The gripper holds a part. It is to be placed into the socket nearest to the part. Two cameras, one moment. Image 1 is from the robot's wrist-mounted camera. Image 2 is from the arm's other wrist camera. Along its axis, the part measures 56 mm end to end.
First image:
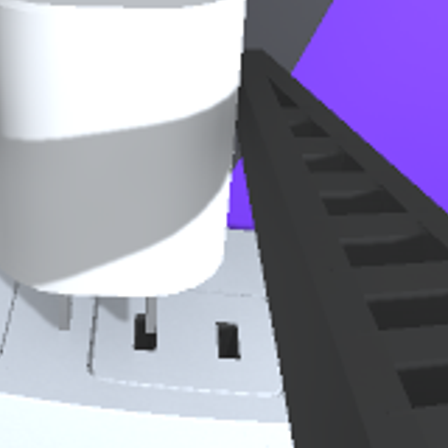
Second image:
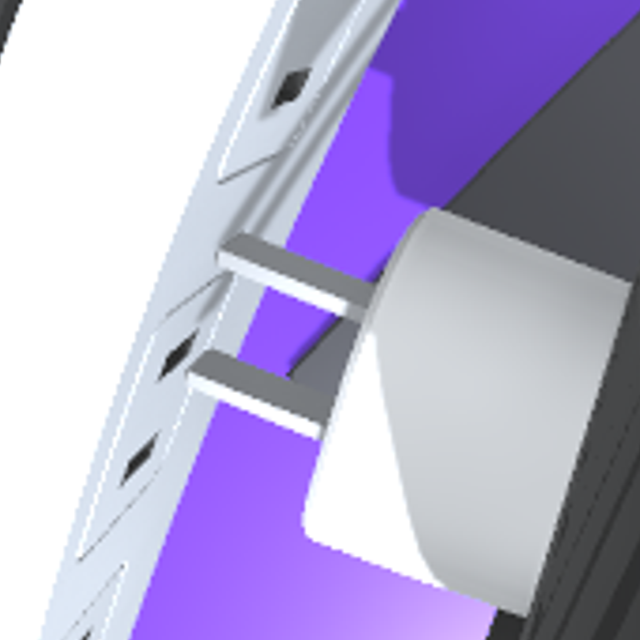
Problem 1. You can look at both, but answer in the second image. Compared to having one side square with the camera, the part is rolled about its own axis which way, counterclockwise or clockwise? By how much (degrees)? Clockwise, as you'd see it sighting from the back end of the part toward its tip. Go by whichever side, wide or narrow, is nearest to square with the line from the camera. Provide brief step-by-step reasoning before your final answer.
Across its tip, its midline runs from x=193, y=370 to x=228, y=238
Square to the camera, that would run from x=183, y=376 to x=237, y=237
So it's rolled about 26° counterclockwise
Answer: Counterclockwise, 26°

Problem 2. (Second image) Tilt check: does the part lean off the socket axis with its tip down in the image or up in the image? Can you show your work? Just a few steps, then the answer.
Tip at x=209, y=306
30 mm back along its center line: x=502, y=422
If it were straight, that would be at x=488, y=452
The difference has a component of 32.3 px up in the image
At about 10.53 px/mm, that's 32.3 / 10.53 = 3.1 mm
Its back end leans asin(3.1 / 30) = 6° that way, so its tip points down in the image
Answer: Down

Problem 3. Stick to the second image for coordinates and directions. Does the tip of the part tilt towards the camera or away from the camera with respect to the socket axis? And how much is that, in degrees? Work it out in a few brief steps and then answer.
If it were straight, the part would be seen about 78° from end-on
It's seen about 76° from end-on
Its back end leans 78 - 76 = 2° towards the camera, so its tip points away from the camera
Answer: Away, 2°

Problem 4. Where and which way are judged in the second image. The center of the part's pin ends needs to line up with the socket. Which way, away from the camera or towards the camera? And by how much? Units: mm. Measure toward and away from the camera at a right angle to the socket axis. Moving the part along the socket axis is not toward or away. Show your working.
The second image: tip at x=209, y=306, socket at x=158, y=408
The first image: tip at x=108, y=319, socket at x=186, y=336
Let g be the gap along the axis, d the offset away from the second image's camera, and s the offset downward in the second image
s ≈ -11.1 mm
In the second image it looks -0.2 mm out along the axis: 0.98 g + 0.2 d + 0.01 s = -0.2
In the first image it looks -0.3 mm out along the axis: 0.73 g + 0.66 d - 0.21 s = -0.3
Solving: g = 0.9 mm, d = -5.0 mm
Answer: Away, 5.0 mm

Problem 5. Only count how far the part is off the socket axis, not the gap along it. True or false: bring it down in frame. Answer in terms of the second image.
True

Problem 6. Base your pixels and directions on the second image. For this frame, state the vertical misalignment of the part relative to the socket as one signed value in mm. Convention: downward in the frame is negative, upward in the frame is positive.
+11.1 mm
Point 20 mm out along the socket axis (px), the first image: x=210, y=236
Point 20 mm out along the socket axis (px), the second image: x=335, y=504
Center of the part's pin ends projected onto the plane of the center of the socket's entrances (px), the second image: x=201, y=301
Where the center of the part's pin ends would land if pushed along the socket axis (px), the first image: x=107, y=323
